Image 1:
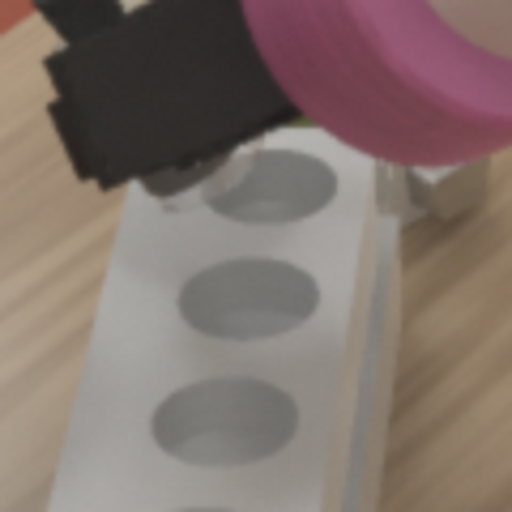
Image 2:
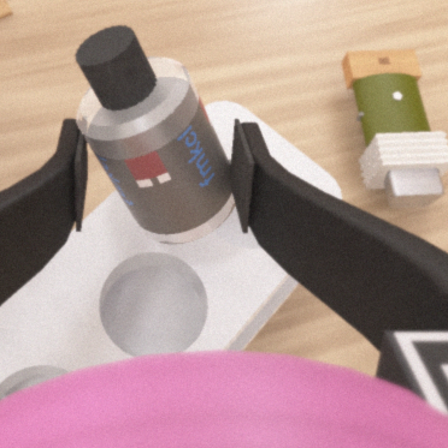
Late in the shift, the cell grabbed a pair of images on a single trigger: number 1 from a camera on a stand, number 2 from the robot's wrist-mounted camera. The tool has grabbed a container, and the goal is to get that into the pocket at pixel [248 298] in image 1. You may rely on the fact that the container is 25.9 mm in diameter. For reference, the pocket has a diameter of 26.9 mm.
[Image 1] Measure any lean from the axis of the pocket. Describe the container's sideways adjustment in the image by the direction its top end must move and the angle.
Right, 32°
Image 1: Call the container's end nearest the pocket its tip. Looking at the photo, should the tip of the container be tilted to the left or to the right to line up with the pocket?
To the left.
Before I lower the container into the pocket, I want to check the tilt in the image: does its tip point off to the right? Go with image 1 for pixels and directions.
Yes
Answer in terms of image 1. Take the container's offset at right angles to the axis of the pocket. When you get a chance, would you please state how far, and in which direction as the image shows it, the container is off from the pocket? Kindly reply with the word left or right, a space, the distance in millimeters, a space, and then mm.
left 4.1 mm
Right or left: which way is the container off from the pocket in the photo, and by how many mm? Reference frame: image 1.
Left, 4.1 mm
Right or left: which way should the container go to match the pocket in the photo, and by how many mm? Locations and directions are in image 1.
Right, 4.1 mm
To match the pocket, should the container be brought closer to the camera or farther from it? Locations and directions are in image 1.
Closer
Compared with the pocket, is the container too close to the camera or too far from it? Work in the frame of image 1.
Too far
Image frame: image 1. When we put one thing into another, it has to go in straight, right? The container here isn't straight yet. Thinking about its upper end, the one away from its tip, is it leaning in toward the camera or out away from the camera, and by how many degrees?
Out away from the camera, 4 degrees.
